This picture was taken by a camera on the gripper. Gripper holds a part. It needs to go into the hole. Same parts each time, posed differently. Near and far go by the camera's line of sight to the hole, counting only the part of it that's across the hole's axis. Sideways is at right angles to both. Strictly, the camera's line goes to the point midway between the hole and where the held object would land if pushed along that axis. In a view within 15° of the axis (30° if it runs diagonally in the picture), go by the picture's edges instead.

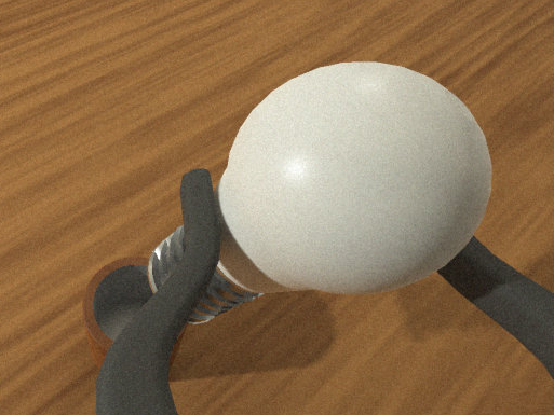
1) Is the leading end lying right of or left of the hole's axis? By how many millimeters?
Right, 12.8 mm

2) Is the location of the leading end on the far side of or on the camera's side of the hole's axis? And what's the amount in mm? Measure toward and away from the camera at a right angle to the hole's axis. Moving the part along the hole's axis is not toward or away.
Far side, 3.4 mm
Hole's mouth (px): (136, 303)

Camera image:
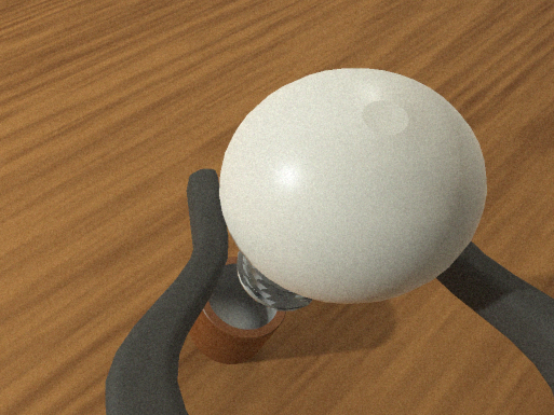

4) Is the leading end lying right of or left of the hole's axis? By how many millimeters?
Right, 5.9 mm

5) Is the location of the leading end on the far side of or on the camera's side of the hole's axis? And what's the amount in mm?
Camera's side, 5.4 mm
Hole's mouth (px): (242, 294)

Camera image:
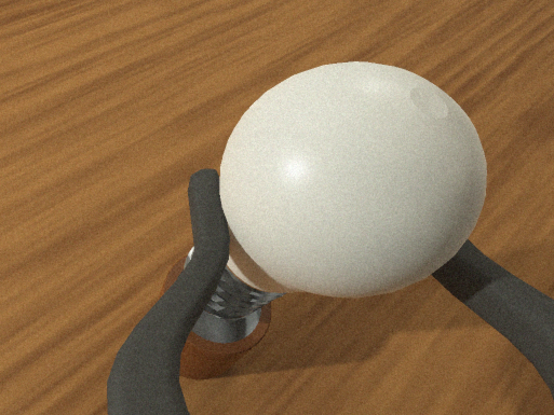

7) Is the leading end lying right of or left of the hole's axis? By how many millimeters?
Left, 0.1 mm

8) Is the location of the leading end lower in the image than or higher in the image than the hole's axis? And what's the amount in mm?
Higher, 3.4 mm
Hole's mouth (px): (217, 298)

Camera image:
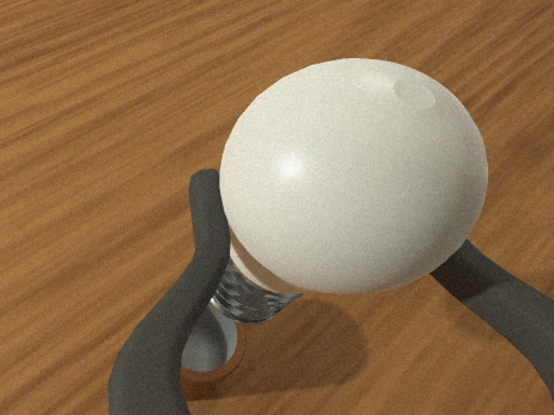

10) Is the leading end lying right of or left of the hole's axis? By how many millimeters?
Right, 4.3 mm

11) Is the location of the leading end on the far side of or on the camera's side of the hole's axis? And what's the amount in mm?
Far side, 9.1 mm
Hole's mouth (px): (197, 330)

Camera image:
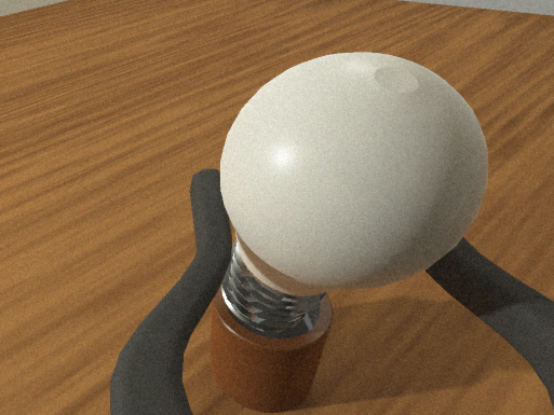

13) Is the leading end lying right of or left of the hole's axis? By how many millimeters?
Left, 2.6 mm
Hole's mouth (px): (270, 299)

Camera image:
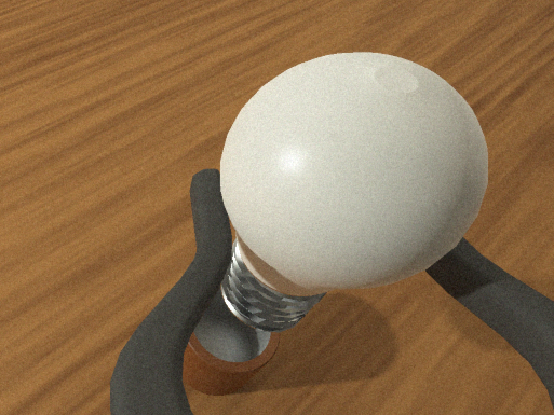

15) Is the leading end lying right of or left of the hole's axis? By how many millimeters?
Right, 3.5 mm

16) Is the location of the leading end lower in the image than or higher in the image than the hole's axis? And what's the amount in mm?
Lower, 0.3 mm
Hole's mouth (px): (230, 321)

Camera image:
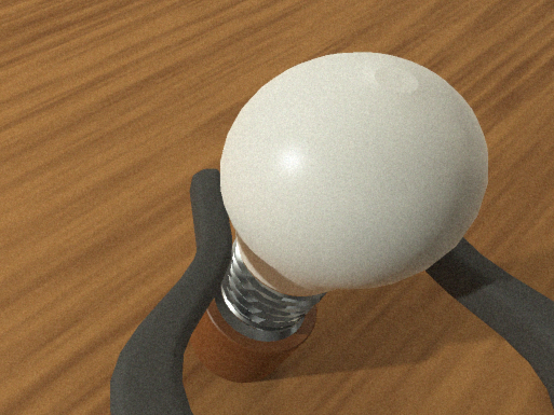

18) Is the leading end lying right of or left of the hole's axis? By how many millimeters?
0.0 mm

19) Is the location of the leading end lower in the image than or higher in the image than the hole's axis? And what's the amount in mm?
0.0 mm
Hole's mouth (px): (259, 296)

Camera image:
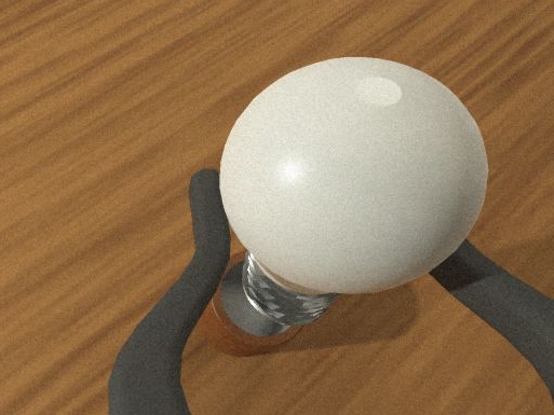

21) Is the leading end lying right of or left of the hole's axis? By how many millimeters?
Right, 0.5 mm

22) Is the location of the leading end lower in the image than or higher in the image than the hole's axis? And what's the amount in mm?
Lower, 2.1 mm
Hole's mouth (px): (259, 296)
